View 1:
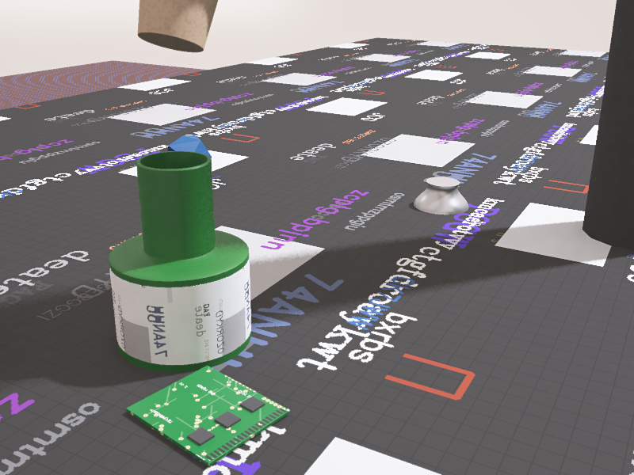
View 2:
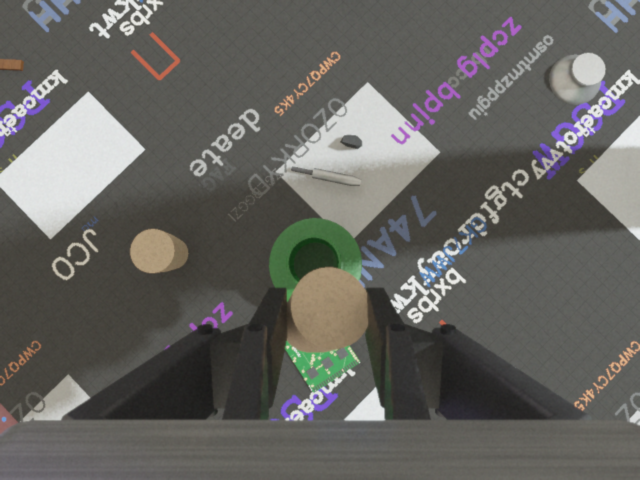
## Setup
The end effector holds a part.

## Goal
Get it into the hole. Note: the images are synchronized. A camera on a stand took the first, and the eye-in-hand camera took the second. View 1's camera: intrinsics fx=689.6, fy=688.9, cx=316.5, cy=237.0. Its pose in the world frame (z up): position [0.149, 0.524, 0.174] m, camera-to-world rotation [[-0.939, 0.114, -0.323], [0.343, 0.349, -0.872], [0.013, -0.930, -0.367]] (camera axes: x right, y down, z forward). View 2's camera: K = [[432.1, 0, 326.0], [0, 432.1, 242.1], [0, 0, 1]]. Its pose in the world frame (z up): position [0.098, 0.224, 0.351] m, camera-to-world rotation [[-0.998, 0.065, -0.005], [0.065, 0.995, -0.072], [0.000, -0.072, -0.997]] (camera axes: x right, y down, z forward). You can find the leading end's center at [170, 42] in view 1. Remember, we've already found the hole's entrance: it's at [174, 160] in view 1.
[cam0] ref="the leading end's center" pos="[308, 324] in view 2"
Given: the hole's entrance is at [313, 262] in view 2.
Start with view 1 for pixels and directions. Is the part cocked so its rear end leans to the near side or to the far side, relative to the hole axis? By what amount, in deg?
far side, 17°
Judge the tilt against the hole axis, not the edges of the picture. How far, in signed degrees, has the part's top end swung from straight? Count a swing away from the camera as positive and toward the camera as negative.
+17°
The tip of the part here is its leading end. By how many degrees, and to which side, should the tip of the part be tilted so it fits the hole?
13° to the right
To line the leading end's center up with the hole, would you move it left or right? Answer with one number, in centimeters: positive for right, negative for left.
-0.17
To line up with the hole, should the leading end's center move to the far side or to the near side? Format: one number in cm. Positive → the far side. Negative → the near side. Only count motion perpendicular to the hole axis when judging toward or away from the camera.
3.06
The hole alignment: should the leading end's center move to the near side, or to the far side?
far side
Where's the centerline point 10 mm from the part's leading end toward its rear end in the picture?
[175, 17]
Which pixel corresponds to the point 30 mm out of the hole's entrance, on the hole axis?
[169, 93]
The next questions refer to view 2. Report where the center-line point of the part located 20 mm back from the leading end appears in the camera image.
[318, 317]
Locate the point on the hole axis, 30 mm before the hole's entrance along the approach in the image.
[312, 261]
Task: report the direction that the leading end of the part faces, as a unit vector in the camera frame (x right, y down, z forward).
[-0.25, 0.34, 0.91]
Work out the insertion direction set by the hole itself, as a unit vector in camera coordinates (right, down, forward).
[0.00, 0.07, 1.00]
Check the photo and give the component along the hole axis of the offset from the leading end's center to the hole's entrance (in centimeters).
5.46 cm
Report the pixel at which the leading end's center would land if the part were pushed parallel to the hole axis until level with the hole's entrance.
[312, 314]
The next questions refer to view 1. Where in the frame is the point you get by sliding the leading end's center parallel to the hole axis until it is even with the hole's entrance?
[179, 179]
